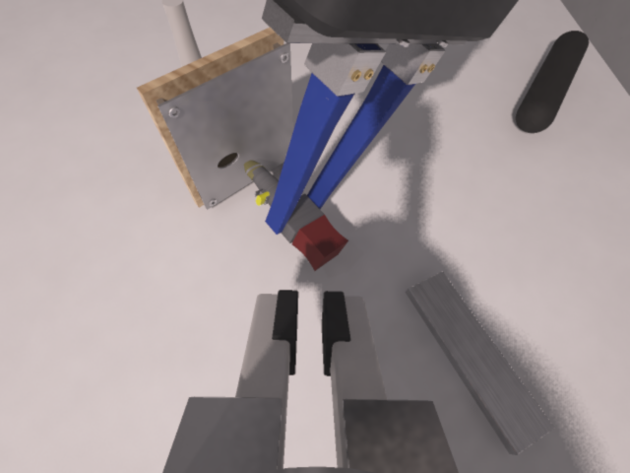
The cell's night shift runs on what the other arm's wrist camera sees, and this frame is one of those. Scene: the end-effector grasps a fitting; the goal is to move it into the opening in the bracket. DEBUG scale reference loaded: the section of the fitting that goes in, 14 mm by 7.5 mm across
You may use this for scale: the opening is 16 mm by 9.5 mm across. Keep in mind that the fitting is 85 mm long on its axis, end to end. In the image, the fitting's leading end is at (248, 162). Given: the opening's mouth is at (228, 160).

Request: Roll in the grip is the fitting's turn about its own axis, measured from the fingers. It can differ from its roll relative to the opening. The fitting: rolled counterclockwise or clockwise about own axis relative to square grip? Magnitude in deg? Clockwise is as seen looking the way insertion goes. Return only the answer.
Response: Counterclockwise, 6°
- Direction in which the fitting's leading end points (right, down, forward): [-0.65, -0.73, 0.23]
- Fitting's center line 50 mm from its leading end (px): (296, 215)
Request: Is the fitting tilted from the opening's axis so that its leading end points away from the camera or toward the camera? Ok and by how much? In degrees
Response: Toward, 6°
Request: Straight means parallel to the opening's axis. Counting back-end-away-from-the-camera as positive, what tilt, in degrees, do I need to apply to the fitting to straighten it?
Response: -6 degrees
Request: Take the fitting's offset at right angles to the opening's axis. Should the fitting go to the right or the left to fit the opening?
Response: It should go to the left.
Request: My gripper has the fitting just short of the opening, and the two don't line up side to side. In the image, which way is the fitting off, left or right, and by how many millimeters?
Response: Right, 9 mm
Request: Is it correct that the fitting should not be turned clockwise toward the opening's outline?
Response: Yes
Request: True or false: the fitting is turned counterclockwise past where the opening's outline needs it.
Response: False
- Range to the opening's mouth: 23.4 cm
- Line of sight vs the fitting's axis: 60°
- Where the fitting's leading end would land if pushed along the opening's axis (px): (244, 158)
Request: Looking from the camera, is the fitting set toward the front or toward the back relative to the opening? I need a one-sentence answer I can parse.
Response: It is set toward the back.
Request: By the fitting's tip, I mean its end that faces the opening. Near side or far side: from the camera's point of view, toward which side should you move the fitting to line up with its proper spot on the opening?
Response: Near side
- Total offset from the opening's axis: 13 mm
